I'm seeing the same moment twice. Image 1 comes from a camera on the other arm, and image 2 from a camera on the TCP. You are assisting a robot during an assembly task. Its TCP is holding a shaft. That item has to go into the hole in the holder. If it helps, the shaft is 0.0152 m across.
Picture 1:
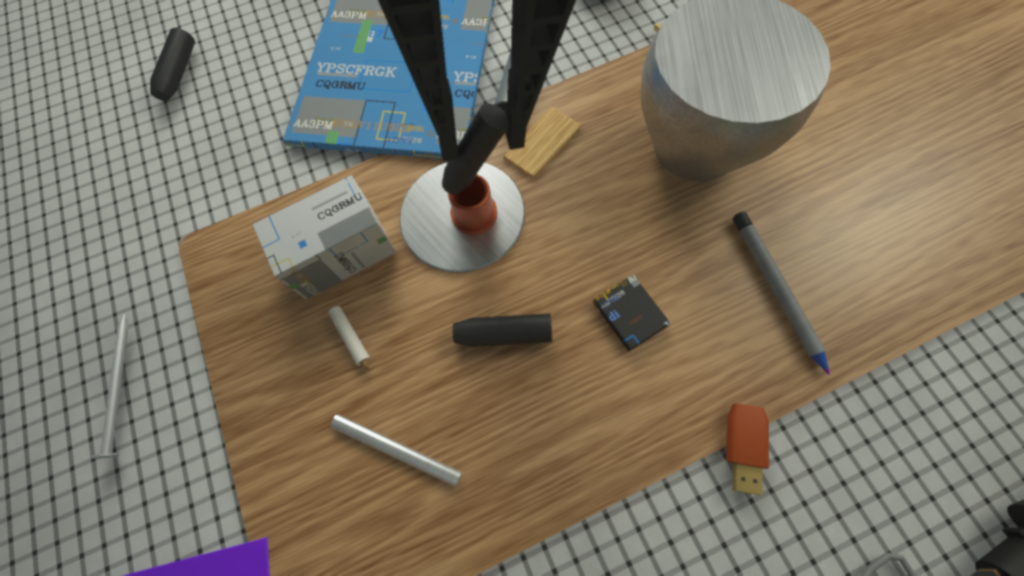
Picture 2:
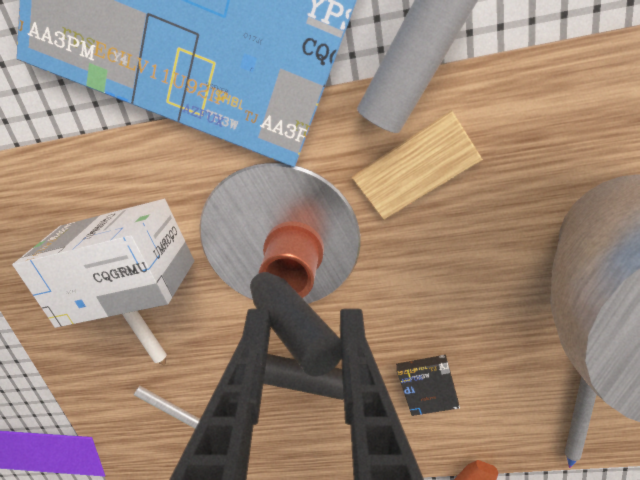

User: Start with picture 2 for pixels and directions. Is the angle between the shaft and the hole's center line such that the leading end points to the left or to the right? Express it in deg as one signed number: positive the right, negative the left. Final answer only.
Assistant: -31
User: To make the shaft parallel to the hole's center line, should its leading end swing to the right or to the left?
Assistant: right
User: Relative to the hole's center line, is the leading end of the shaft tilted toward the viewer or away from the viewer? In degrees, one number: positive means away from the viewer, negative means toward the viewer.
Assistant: 14
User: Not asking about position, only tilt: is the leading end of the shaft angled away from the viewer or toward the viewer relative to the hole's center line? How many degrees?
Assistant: 14° away
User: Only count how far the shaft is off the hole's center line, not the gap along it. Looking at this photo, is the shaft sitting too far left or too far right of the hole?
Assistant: It's sitting too far left.
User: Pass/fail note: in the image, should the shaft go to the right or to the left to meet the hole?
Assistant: To the right
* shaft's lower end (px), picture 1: (450, 186)
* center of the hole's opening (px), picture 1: (468, 190)
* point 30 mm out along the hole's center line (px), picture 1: (460, 157)
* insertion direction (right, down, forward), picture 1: [0.05, 0.35, 0.94]
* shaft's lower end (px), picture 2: (262, 283)
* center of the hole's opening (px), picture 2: (285, 278)
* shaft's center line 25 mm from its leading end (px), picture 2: (289, 315)
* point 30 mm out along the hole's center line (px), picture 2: (273, 325)
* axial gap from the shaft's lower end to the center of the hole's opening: 6 mm
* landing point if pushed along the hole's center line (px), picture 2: (265, 275)
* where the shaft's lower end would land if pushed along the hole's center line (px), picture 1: (452, 192)
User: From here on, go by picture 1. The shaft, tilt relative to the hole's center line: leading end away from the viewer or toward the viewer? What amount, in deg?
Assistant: 2° toward
